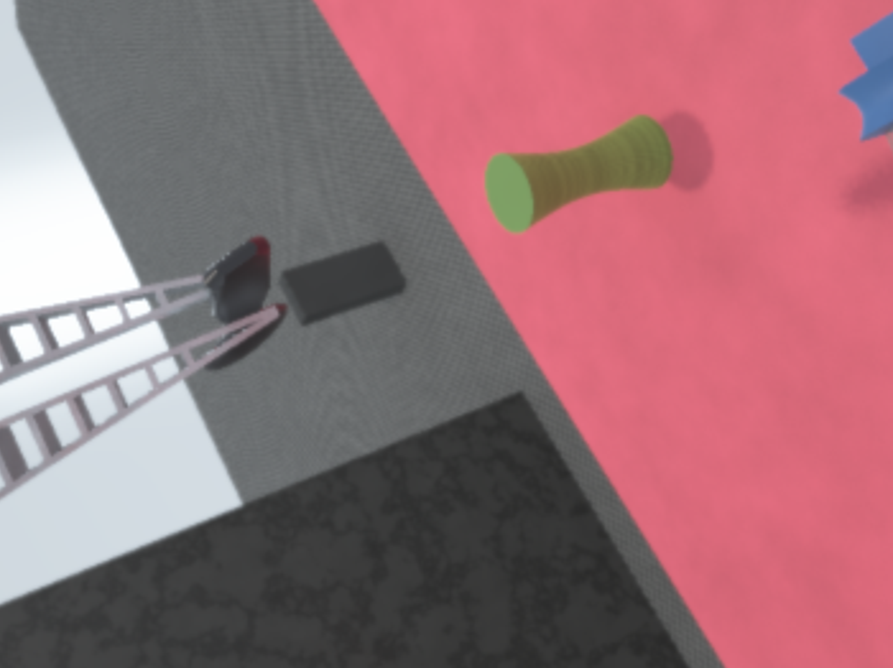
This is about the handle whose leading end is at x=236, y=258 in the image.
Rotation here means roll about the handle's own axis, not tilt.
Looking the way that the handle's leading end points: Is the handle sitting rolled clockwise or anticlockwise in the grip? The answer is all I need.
Clockwise
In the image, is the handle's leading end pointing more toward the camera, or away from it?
Toward
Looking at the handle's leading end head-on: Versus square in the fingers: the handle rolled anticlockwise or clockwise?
Anticlockwise
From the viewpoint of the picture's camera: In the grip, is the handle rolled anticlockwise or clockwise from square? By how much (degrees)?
Anticlockwise, 14.0 deg
